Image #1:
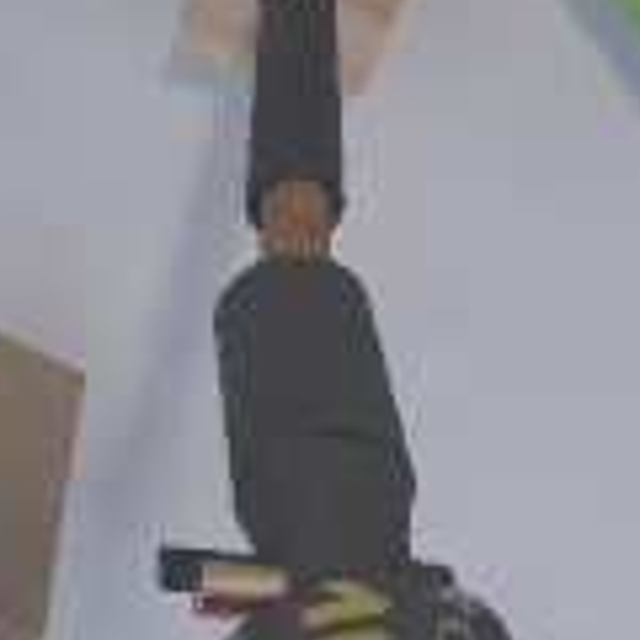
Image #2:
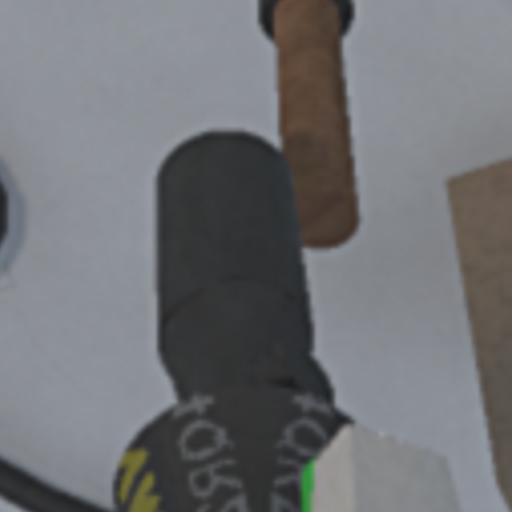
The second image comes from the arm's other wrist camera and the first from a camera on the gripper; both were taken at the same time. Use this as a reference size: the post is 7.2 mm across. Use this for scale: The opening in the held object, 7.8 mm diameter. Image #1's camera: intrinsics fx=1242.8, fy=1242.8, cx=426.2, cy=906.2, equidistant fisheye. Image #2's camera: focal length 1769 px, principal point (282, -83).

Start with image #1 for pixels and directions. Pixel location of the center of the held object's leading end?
(291, 315)

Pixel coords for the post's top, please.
(294, 404)

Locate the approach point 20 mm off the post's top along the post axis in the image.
(295, 571)

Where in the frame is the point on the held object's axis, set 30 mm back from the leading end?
(340, 581)

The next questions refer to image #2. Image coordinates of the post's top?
(321, 221)

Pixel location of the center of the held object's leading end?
(224, 185)

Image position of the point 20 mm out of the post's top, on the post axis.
(333, 379)

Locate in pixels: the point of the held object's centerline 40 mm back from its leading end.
(249, 504)

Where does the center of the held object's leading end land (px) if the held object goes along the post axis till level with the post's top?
(224, 180)

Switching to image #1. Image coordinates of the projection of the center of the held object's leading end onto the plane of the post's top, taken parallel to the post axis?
(291, 310)

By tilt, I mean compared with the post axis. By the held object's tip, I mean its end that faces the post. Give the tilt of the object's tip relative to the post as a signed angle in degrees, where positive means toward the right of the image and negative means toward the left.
-6°

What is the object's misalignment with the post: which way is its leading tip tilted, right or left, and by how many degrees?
Left, 6 degrees

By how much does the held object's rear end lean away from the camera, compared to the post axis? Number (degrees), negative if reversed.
-1

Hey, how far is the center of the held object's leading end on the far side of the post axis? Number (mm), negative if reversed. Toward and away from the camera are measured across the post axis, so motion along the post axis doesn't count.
-10

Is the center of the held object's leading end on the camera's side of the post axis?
yes
